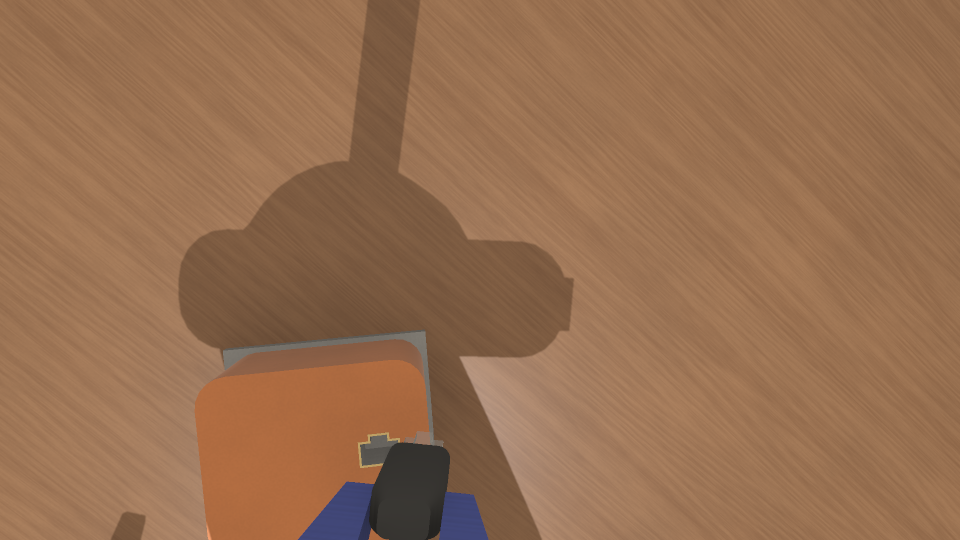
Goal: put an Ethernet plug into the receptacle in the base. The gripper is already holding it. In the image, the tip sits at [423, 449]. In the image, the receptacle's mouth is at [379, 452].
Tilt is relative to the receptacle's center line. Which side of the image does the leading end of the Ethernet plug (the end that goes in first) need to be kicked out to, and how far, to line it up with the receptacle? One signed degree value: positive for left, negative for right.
7°

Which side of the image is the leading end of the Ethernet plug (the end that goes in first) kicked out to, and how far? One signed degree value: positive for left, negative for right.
-7°

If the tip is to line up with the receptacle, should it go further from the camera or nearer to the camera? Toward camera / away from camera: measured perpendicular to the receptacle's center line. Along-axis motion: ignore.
Further

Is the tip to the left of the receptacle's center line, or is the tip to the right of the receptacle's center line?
Right

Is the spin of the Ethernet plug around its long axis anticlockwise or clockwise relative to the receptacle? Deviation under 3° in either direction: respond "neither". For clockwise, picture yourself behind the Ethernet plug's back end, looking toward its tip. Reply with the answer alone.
Clockwise

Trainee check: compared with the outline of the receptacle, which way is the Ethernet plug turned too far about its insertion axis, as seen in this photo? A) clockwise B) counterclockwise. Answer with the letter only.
A

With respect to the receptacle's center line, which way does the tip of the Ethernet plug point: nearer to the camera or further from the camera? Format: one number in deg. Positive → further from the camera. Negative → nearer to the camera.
1
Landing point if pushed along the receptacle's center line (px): [422, 438]
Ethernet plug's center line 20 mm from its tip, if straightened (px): [425, 475]
